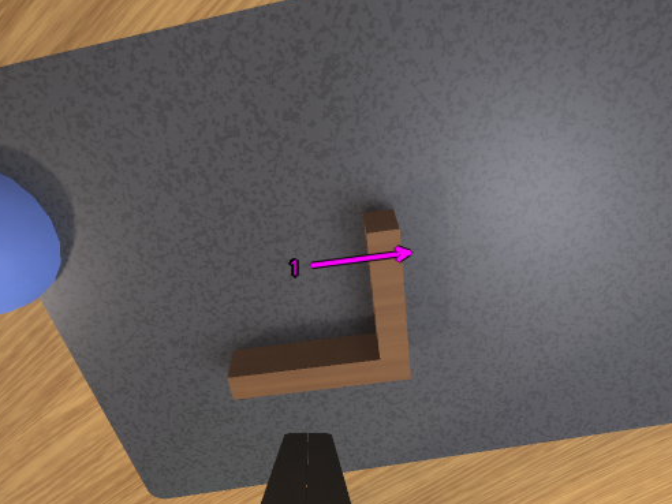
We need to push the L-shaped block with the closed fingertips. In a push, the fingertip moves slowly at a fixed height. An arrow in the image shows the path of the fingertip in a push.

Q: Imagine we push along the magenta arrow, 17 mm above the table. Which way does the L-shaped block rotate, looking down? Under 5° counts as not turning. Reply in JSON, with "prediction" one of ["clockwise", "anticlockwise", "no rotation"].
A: {"prediction": "clockwise"}
